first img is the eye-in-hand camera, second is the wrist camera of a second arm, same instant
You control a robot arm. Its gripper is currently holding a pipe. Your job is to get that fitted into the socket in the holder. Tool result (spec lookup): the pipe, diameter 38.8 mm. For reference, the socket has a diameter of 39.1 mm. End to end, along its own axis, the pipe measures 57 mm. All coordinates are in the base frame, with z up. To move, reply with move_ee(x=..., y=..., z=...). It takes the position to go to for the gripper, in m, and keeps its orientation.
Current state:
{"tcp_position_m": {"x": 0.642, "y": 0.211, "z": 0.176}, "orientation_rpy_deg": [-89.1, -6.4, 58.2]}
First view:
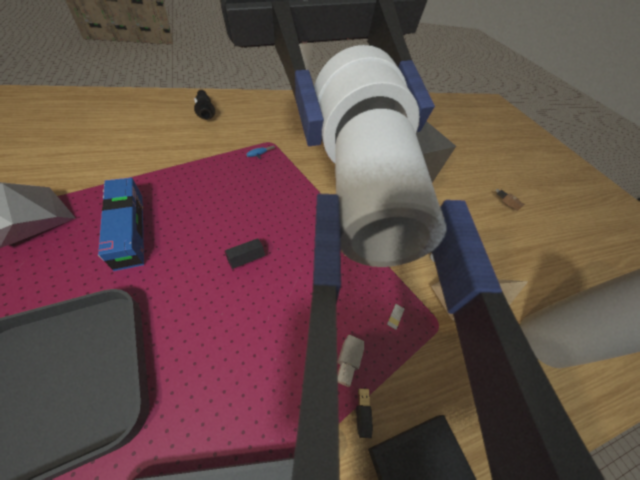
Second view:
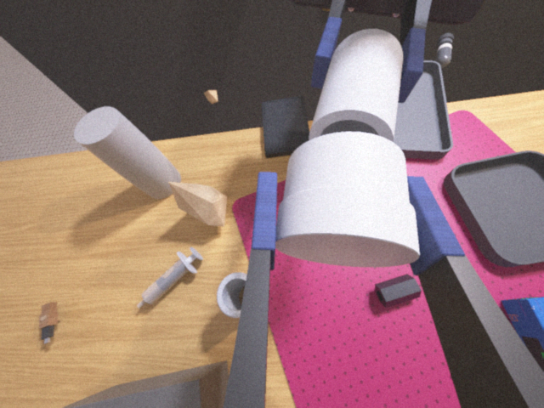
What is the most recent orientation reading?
[-89.1, -6.4, 58.2]
